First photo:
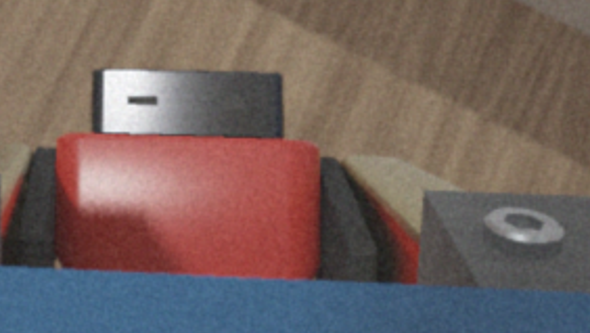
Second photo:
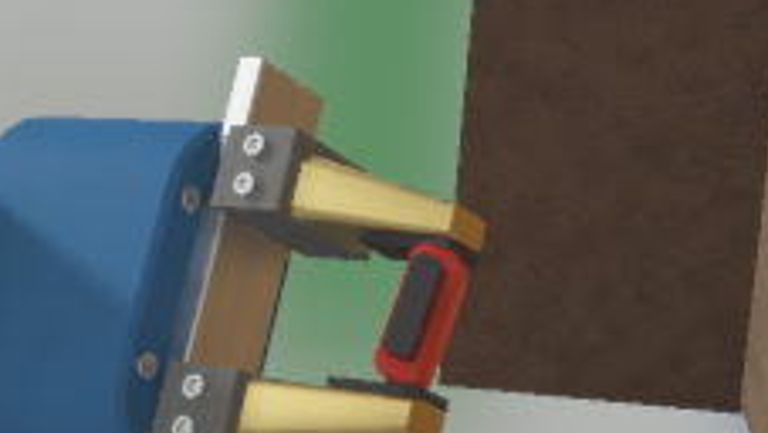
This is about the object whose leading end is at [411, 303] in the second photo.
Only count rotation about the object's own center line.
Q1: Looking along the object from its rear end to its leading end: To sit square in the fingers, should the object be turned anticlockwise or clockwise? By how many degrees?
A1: 7° clockwise
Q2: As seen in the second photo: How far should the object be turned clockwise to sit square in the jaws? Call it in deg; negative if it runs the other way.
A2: -7
